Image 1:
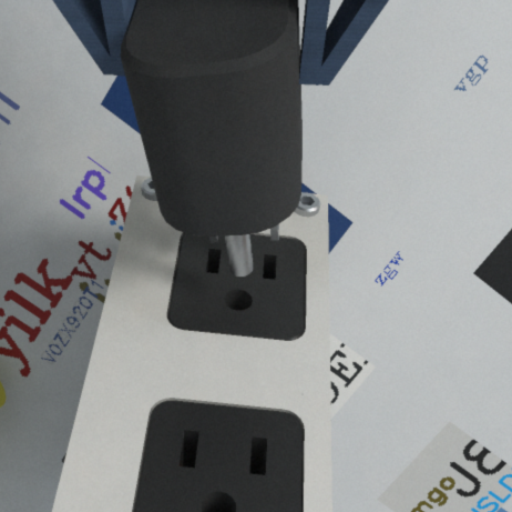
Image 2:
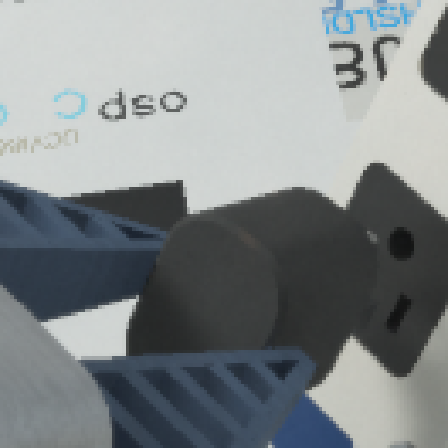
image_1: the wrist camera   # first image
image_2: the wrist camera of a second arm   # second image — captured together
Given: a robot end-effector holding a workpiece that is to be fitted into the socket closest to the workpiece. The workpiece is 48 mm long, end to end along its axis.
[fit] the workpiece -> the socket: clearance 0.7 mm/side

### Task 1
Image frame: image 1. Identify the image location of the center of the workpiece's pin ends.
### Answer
(243, 249)
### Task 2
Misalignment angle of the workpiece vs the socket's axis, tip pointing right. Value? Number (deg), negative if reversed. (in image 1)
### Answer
+11
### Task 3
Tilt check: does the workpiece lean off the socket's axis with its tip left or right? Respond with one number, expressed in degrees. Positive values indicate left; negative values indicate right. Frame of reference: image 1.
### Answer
-11
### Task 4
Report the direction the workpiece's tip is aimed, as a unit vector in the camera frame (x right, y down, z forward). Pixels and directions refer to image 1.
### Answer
[0.13, 0.56, 0.82]
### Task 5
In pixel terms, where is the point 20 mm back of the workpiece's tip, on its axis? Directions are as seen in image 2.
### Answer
(295, 291)
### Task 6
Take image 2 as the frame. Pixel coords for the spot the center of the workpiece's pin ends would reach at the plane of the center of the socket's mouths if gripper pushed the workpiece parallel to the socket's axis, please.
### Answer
(389, 266)
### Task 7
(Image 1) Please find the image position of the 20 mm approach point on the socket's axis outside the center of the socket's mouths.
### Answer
(248, 206)
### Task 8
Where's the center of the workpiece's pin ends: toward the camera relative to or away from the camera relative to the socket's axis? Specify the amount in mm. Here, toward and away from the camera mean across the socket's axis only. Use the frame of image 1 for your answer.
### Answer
0.9 mm toward
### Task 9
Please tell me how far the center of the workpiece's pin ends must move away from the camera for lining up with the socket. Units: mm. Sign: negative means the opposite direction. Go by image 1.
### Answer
+0.9
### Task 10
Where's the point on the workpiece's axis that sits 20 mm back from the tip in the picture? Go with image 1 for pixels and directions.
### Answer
(232, 166)
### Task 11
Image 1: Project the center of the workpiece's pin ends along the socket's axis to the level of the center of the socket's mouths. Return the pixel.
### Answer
(239, 283)
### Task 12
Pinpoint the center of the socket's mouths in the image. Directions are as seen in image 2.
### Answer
(387, 270)
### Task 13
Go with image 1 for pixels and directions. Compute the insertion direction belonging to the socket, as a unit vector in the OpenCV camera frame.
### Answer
[-0.06, 0.56, 0.83]
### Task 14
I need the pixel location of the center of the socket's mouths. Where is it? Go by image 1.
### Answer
(240, 280)
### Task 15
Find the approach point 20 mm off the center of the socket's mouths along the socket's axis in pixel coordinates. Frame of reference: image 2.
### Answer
(315, 279)
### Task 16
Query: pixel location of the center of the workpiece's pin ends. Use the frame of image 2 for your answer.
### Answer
(355, 270)
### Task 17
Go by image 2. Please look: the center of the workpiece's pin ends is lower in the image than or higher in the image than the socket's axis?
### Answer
higher
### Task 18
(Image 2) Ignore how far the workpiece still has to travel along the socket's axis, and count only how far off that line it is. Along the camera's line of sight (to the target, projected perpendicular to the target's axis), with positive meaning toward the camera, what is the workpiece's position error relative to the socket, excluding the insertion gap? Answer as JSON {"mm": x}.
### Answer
{"mm": 0.6}
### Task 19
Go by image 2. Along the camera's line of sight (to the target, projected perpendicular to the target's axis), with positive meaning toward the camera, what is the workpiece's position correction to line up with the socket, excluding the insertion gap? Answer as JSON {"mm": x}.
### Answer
{"mm": -0.6}
